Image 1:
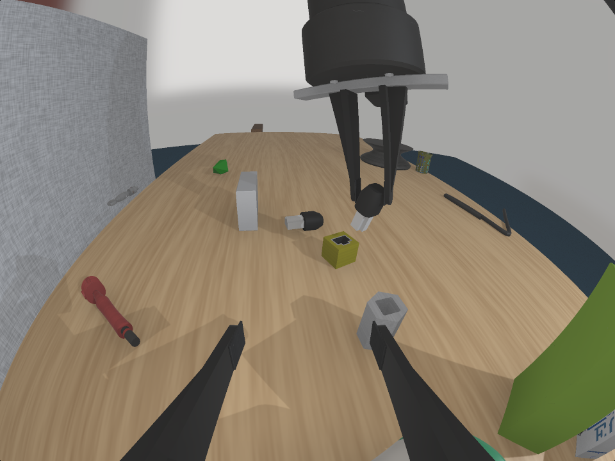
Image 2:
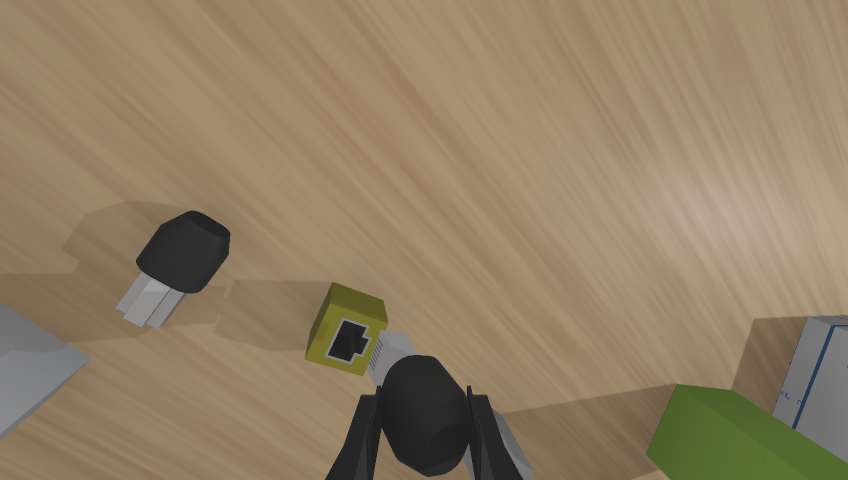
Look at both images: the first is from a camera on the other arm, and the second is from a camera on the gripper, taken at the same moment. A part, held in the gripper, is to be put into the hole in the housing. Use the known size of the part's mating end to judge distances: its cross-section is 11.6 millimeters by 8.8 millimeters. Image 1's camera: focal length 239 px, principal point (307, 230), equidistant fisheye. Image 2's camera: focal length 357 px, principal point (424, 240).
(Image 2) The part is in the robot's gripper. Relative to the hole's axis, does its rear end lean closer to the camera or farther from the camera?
Farther
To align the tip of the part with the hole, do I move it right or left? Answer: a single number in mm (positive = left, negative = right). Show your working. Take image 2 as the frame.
Tip at (384, 349), hole at (347, 341)
Gap along the axis ≈ 13.3 mm
Pushed straight in, it lands at (379, 325)
Its miss has a component of 34.0 px right
Scale that way ≈ 3.41 px/mm
Offset = 34.0 / 3.41 = 10.0 mm
So: 10.0
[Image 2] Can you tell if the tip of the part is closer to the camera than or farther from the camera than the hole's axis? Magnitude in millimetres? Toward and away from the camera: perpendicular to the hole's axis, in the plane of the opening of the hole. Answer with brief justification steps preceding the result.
Image 2: tip at (384, 349), hole at (347, 341)
Image 1: tip at (358, 225), hole at (341, 239)
Let g be the gap along the axis, d the offset away from image 2's camera, and s the offset to the right in image 2
s ≈ 10.0 mm
In image 2 it looks 2.7 mm out along the axis: 0.5 g + 0.86 d - 0.08 s = 2.7
In image 1 it looks 11.5 mm out along the axis: 0.85 g - 0.5 d - 0.17 s = 11.5
Solving: g = 13.4 mm, d = -3.7 mm
So: Closer, 3.7 mm
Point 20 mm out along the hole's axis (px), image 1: (345, 215)
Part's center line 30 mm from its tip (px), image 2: (439, 437)
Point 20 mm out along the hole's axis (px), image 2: (346, 383)
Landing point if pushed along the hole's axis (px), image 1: (355, 241)
